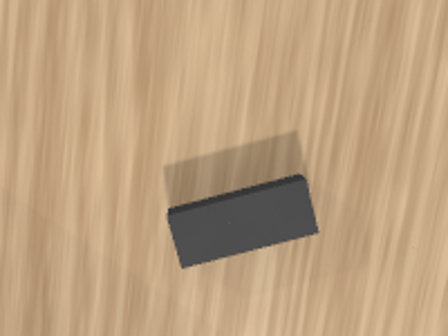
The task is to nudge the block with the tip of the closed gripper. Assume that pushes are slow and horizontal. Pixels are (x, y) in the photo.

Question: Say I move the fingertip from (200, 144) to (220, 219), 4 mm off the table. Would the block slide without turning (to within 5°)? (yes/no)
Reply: no
